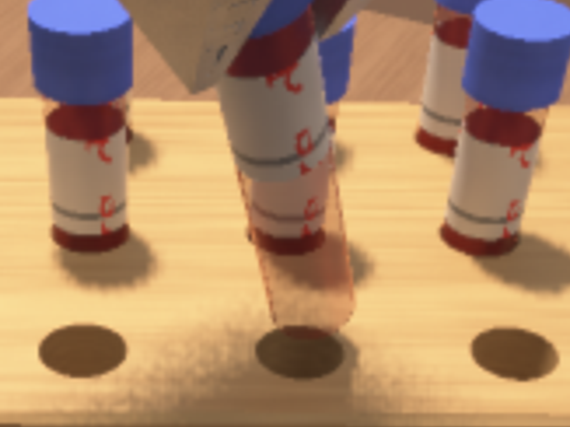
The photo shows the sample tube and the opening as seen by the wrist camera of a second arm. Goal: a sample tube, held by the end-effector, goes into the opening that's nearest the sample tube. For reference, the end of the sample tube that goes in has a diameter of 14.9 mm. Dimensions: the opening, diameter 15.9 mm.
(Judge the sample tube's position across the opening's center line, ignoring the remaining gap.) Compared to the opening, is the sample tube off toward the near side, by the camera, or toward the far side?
Toward the far side, 3.8 mm.

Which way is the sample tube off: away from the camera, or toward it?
away

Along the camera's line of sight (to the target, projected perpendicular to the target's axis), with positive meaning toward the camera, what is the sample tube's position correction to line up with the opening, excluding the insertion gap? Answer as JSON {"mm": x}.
{"mm": 3.8}

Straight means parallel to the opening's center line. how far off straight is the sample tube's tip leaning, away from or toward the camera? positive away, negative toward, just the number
+16°

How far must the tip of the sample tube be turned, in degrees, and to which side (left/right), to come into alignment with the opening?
12 degrees, left

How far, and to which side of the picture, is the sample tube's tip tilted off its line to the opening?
12° to the right

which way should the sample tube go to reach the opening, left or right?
left

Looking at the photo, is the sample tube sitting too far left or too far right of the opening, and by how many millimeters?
Too far right, 1.6 mm

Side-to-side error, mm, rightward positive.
1.6 mm
